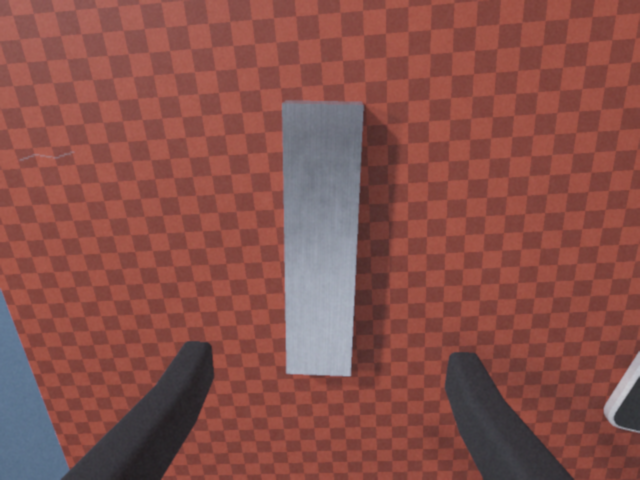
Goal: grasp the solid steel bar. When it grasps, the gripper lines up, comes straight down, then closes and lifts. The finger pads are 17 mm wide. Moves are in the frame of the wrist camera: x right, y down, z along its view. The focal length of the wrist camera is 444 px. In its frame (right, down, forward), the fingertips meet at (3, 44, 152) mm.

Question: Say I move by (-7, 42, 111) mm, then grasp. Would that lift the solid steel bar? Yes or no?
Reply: No
